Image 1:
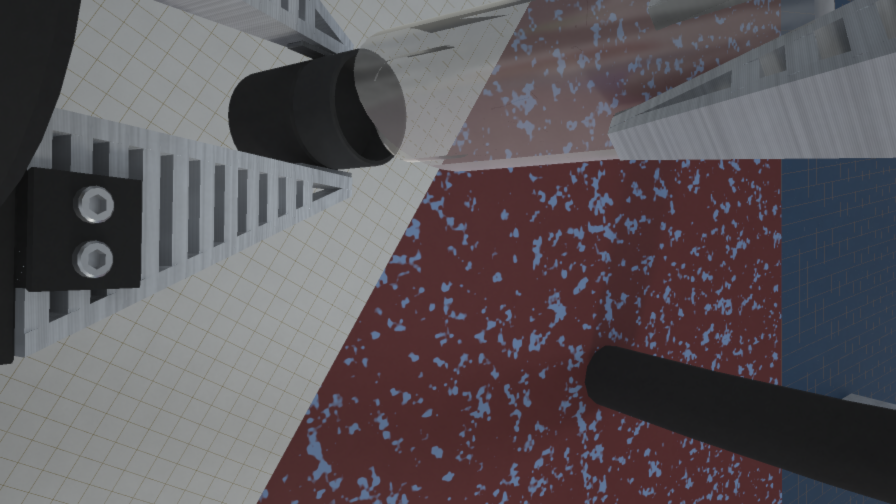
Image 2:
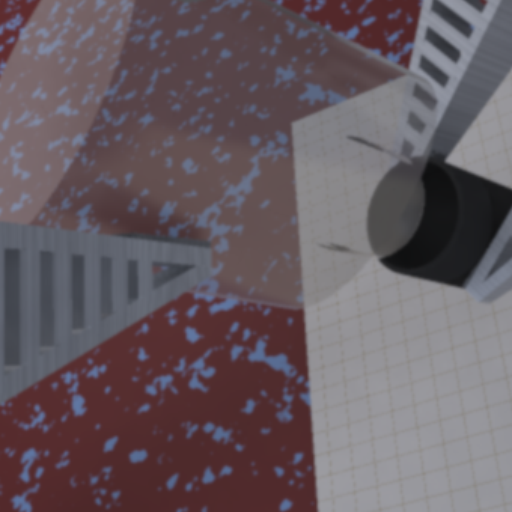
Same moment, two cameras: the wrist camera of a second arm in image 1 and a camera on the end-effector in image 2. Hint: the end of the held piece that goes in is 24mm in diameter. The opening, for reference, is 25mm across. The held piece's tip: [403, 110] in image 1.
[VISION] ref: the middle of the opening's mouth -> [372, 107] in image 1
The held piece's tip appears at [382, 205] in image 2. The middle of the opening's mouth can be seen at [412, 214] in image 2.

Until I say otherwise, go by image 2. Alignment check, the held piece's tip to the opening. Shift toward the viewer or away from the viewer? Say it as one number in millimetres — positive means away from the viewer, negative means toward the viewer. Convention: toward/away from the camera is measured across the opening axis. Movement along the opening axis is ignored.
-1.7
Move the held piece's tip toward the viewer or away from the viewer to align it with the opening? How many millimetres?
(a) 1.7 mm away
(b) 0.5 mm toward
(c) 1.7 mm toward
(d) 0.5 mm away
c
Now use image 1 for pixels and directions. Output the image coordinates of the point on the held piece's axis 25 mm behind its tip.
[498, 95]
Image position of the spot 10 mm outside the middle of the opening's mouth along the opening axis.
[405, 102]
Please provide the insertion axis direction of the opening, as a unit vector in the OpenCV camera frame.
[-0.83, 0.00, 0.56]
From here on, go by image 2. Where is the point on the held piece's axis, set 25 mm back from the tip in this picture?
[304, 181]
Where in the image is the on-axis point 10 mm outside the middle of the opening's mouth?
[385, 206]
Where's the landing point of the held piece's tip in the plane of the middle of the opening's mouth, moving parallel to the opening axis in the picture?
[406, 213]
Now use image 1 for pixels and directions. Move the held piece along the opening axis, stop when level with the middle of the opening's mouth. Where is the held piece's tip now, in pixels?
[373, 114]
